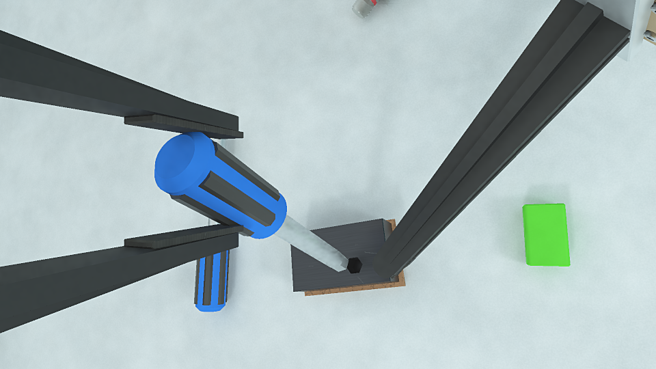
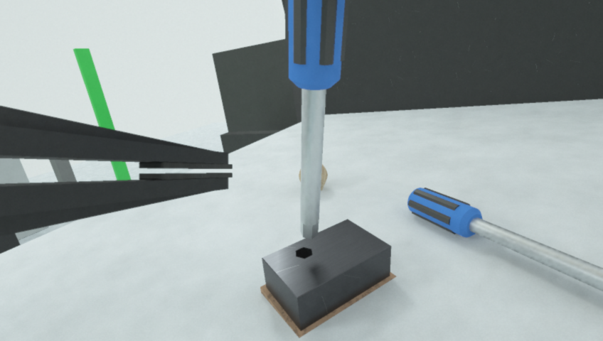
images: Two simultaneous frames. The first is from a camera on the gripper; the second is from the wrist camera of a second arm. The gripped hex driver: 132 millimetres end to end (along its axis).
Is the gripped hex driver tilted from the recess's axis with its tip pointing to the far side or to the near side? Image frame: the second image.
Far side
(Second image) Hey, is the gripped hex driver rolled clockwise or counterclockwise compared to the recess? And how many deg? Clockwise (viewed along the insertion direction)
12 degrees counterclockwise
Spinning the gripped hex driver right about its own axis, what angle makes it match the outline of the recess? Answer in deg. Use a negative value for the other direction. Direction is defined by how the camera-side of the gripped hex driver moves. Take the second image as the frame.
-12
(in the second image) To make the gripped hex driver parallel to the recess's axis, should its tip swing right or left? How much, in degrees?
5 degrees right
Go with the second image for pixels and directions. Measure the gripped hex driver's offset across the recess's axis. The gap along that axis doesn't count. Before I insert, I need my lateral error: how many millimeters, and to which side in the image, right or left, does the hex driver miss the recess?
3.6 mm, right
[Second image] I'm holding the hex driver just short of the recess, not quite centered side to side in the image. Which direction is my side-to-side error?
Rightward.
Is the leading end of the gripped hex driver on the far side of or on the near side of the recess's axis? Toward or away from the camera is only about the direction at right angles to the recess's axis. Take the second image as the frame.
Far side
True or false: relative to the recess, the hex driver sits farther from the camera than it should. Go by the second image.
True
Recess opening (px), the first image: (354, 265)
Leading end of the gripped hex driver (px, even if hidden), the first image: (341, 263)
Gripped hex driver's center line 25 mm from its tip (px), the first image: (323, 252)
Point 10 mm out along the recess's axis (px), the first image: (348, 264)
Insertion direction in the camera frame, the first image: [0.39, 0.24, 0.89]
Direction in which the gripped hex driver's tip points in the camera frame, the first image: [0.39, 0.40, 0.83]
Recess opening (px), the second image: (303, 252)
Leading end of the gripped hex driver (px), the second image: (309, 233)
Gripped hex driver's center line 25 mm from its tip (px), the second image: (310, 195)
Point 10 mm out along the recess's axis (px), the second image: (302, 237)
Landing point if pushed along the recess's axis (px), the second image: (310, 250)
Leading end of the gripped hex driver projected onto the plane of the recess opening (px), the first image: (348, 264)
